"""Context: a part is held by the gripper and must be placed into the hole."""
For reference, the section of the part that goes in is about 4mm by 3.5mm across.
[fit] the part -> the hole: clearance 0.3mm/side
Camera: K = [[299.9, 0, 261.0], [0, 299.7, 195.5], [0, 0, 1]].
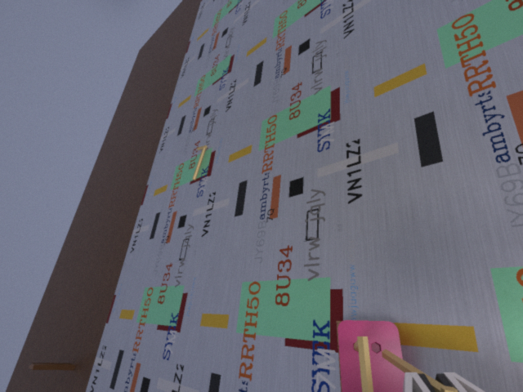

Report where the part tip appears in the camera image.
(385, 354)
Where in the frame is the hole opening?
(376, 347)
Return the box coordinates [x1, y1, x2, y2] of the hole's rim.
[371, 342, 380, 352]
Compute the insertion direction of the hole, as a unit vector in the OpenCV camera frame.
[0.23, 0.47, 0.85]
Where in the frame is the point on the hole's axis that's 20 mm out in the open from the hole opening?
(380, 345)
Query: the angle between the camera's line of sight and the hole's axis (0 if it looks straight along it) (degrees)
6
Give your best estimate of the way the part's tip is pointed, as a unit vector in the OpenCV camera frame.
[0.00, 0.24, 0.97]
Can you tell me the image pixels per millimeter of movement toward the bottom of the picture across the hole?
2.4
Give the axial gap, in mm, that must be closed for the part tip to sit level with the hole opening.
Unclear when looking along the axis: roughly 9 to 27 mm. A look from the side would settle it.
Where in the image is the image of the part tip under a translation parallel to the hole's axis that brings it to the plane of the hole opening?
(381, 354)
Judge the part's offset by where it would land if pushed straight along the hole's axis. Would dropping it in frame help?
No
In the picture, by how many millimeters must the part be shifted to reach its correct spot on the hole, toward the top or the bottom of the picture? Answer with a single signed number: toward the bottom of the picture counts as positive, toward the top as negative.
-2.9 mm
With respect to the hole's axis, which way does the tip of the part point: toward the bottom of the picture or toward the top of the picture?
Up
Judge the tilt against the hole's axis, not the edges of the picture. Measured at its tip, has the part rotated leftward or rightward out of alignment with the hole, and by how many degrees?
Leftward, 13°
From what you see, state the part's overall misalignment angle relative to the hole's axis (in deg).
20
